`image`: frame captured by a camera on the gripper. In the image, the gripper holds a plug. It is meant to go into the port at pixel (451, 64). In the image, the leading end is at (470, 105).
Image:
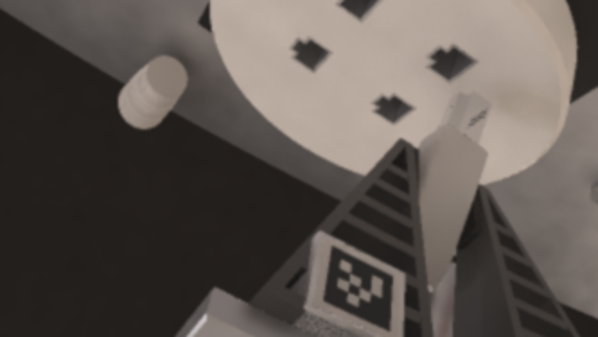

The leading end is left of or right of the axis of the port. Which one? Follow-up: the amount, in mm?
Right, 8.5 mm

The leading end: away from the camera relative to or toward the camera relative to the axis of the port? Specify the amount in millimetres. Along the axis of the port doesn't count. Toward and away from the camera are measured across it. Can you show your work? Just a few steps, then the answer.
Leading end at (470, 105), port at (451, 64)
Gap along the axis ≈ 6.0 mm
Pushed straight in, it lands at (475, 89)
Its miss has a component of 16.5 px away from the camera
Scale that way ≈ 2.38 px/mm
Offset = 16.5 / 2.38 = 6.9 mm
=> Away, 6.9 mm

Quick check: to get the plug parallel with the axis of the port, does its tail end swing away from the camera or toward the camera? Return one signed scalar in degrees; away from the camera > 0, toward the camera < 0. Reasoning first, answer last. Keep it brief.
If it were straight, the plug would be seen about 51° from end-on
It's seen about 50° from end-on
Its tail end leans 51 - 50 = 1° toward the camera, so its leading end points away from the camera
=> 1

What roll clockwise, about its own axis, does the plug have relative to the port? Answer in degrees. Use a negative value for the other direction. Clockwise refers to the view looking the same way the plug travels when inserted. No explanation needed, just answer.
-1

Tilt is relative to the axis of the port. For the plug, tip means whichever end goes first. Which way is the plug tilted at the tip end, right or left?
Right

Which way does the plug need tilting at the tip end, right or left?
Left

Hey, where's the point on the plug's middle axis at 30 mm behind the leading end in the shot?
(437, 192)

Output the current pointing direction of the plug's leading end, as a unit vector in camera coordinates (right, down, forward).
[0.32, -0.68, 0.66]

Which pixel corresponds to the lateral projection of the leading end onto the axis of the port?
(445, 80)

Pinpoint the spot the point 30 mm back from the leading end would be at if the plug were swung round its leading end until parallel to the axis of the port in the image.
(442, 195)
